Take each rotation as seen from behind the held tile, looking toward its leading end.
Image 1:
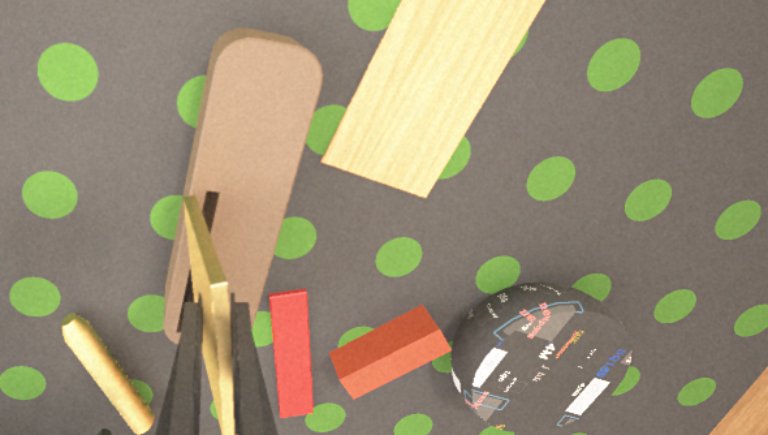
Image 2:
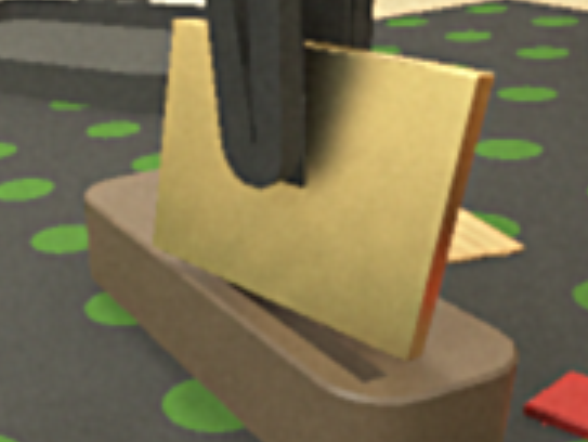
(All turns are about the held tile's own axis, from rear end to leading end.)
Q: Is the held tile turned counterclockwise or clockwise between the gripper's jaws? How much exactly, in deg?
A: 3.8 deg counterclockwise
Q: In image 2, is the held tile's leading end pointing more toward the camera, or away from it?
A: away
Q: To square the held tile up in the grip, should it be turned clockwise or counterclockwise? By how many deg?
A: 3.8 deg clockwise
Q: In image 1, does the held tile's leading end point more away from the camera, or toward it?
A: away
